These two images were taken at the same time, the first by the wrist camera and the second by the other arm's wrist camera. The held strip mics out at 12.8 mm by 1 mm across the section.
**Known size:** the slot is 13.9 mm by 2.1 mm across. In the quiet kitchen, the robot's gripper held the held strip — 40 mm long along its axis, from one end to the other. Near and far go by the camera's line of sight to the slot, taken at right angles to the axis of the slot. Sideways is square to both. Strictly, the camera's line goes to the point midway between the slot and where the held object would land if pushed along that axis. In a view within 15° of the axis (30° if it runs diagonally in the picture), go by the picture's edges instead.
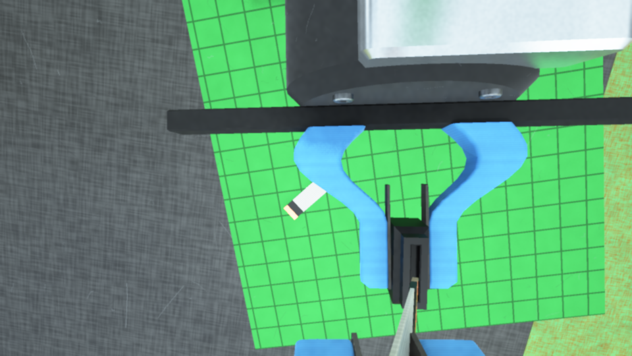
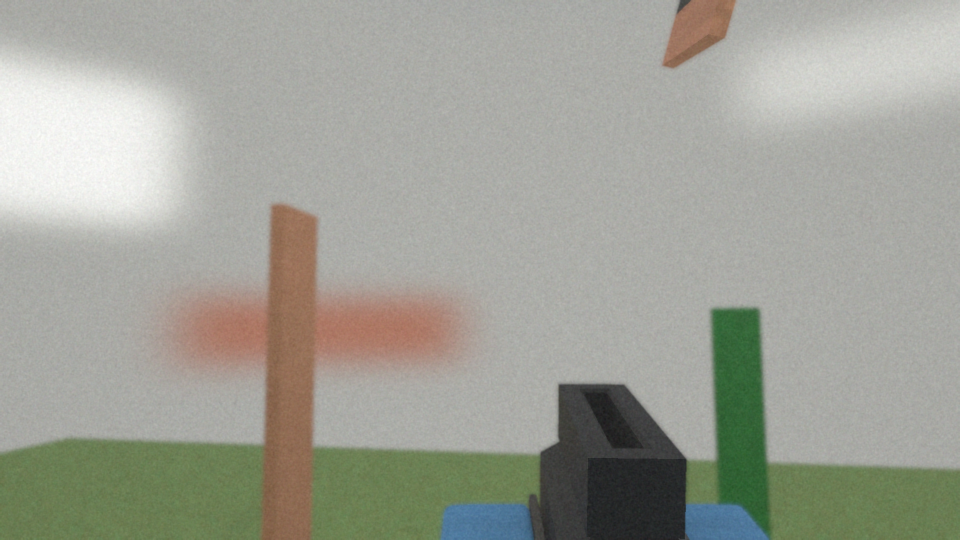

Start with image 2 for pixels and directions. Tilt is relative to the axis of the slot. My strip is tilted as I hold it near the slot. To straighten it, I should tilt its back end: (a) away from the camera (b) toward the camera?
a

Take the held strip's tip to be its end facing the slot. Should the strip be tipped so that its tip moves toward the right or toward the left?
Its tip should move toward the right.

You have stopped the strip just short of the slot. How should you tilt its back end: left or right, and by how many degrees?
Left, 14.3°

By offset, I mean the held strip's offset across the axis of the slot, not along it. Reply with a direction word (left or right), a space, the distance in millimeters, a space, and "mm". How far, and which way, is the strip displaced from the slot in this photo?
right 5.1 mm

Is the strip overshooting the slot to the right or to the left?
right

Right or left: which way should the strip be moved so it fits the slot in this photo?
left
